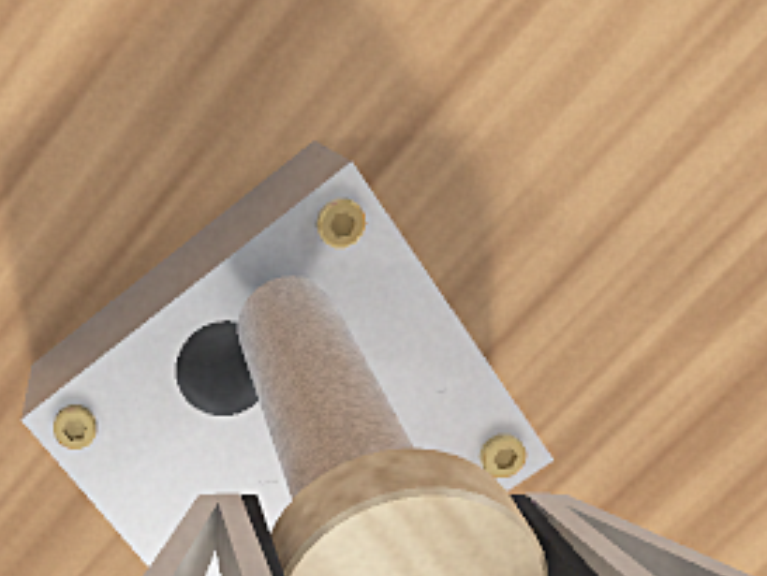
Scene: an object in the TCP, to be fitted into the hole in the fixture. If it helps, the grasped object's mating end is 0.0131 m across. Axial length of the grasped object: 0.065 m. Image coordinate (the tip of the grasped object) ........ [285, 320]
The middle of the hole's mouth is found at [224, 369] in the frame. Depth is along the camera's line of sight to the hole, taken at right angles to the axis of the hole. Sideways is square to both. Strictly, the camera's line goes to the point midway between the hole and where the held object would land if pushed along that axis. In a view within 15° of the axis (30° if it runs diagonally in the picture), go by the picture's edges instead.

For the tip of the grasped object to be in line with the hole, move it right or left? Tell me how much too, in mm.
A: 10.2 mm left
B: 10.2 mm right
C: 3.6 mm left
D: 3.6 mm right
A
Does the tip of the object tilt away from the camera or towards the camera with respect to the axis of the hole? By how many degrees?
8.0° towards
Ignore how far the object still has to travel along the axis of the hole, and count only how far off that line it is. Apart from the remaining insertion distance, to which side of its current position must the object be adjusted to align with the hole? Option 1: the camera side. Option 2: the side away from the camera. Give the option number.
2
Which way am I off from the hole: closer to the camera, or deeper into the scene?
Closer to the camera.
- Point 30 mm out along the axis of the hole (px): [250, 440]
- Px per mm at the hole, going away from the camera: 6.9
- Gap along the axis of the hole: 6.6 mm
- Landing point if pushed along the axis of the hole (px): [278, 308]
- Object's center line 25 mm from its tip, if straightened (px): [318, 372]
